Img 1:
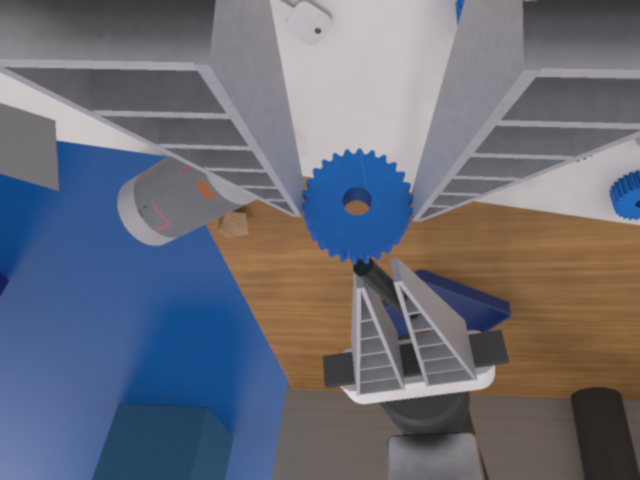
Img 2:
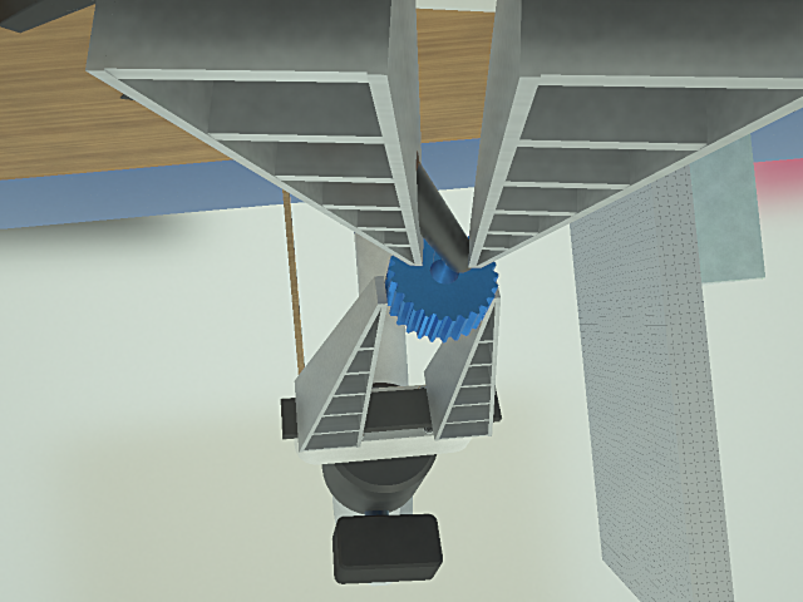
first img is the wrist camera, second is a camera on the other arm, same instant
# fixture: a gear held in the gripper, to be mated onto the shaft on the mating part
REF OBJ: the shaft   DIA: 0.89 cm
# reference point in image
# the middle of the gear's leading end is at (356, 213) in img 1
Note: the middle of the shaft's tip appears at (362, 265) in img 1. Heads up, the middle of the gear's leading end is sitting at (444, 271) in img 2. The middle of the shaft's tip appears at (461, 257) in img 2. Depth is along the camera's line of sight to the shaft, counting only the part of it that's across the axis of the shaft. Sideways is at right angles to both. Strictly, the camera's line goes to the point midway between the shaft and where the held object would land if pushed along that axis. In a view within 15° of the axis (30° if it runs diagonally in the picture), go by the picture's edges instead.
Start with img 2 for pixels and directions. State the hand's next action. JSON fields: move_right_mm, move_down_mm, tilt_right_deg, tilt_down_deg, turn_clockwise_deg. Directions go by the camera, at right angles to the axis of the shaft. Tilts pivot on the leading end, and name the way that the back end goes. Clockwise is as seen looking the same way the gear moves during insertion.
{"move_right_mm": 11.2, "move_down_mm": 4.4, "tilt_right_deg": 23, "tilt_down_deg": -17, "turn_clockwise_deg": 0}
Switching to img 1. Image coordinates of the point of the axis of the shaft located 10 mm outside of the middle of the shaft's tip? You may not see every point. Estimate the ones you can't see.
(352, 255)
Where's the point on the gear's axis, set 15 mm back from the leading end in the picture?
(357, 201)
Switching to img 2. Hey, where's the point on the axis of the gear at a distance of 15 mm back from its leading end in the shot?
(435, 294)
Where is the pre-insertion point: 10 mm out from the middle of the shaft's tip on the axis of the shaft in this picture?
(467, 266)
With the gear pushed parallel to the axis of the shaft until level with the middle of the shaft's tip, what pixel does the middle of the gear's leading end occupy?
(421, 245)
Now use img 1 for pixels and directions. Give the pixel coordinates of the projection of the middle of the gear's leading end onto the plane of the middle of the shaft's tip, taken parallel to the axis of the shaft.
(388, 249)
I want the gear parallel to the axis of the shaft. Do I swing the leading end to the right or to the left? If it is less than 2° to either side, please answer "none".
Right
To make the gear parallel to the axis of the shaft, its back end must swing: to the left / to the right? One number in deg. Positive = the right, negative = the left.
-9
